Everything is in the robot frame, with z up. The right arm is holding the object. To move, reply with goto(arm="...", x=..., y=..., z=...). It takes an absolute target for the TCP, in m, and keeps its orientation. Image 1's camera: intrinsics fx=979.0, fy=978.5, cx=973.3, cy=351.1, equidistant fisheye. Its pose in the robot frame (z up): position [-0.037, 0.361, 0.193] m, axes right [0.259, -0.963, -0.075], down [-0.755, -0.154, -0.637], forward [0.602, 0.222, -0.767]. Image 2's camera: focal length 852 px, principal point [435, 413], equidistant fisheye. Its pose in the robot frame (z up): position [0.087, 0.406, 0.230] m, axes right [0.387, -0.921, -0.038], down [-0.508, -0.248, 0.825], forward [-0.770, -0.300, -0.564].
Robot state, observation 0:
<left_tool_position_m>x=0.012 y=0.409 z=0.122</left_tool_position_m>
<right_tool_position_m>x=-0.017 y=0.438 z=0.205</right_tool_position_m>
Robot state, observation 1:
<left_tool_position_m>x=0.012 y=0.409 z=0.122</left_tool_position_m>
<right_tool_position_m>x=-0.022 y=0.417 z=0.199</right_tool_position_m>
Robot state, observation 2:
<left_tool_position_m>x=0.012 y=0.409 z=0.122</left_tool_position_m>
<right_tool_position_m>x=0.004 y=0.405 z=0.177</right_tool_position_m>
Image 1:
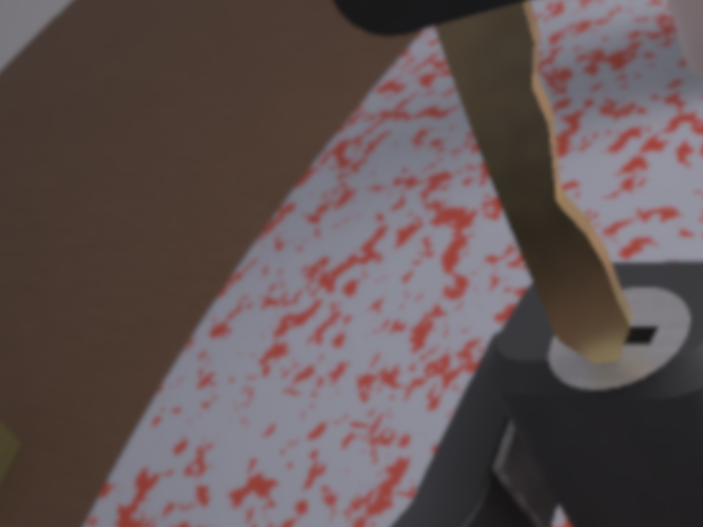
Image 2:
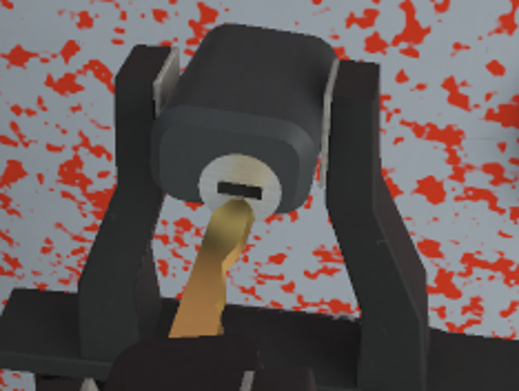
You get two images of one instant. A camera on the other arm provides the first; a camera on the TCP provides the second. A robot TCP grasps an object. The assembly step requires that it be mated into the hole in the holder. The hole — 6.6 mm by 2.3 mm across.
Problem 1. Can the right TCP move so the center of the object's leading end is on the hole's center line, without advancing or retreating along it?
goto(arm="right", x=0.006, y=0.405, z=0.177)
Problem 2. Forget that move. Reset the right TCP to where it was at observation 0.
goto(arm="right", x=-0.017, y=0.438, z=0.205)
